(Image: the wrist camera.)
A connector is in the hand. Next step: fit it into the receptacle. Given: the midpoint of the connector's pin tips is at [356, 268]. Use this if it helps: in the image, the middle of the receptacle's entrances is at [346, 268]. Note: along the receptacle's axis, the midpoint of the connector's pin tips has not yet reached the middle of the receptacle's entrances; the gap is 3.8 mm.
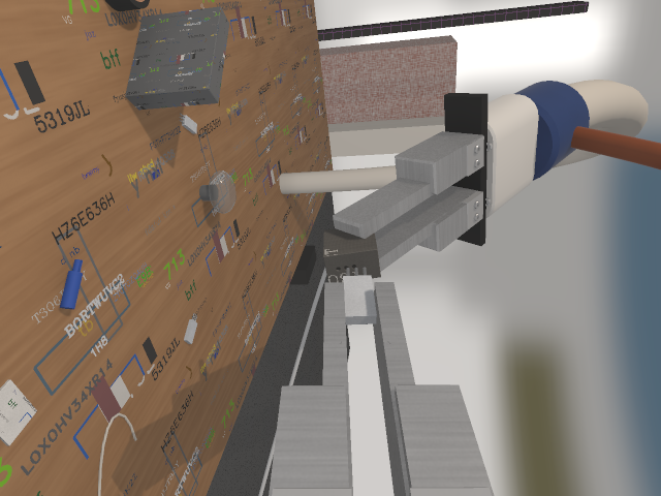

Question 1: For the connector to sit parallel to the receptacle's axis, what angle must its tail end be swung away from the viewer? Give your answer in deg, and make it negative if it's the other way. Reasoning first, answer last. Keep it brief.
Tip at [356, 268]
30 mm back along its center line: [360, 315]
If it were straight, that would be at [360, 313]
The difference has a component of 2.3 px away from the viewer
At about 2.15 px/mm, that's 2.3 / 2.15 = 1.1 mm
Its tail end leans asin(1.1 / 30) = 2° that way, so its tip points toward the viewer
Final answer: -2
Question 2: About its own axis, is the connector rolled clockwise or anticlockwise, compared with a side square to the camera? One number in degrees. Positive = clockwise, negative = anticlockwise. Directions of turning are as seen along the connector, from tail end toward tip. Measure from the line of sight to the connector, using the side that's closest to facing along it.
4
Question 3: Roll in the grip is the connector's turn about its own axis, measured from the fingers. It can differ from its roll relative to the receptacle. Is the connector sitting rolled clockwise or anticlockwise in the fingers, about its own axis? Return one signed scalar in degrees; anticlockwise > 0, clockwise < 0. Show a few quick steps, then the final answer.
Across its tip, its midline runs from [346, 269] to [365, 268]
Square in the fingers, that would run from [346, 268] to [365, 268]
So it's rolled about 2° anticlockwise
Final answer: 2
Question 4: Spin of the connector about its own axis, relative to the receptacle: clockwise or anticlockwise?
clockwise
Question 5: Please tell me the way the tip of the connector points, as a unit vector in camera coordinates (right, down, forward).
[0.00, -0.53, 0.85]
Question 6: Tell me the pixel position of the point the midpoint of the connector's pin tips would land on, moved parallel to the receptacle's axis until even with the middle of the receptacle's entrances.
[355, 263]
